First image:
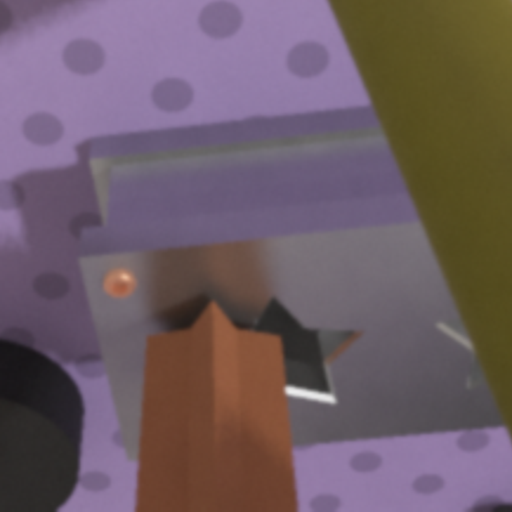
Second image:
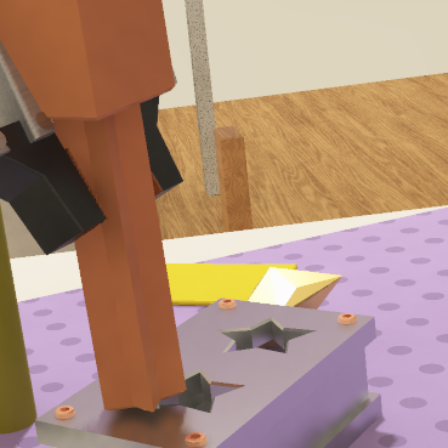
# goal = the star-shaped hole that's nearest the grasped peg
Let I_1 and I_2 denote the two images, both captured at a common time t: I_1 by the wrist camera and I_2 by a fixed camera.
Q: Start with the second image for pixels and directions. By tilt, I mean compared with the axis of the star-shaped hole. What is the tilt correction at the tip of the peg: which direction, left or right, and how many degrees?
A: Left, 3°
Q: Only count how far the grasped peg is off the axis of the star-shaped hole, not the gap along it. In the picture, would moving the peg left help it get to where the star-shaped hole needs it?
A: No
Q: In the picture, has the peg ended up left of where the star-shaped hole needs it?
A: Yes
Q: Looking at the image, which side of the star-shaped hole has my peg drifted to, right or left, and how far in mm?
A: Left, 11.2 mm
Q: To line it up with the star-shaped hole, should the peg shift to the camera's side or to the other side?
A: the other side
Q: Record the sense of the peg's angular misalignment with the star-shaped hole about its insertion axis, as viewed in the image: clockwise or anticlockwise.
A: clockwise
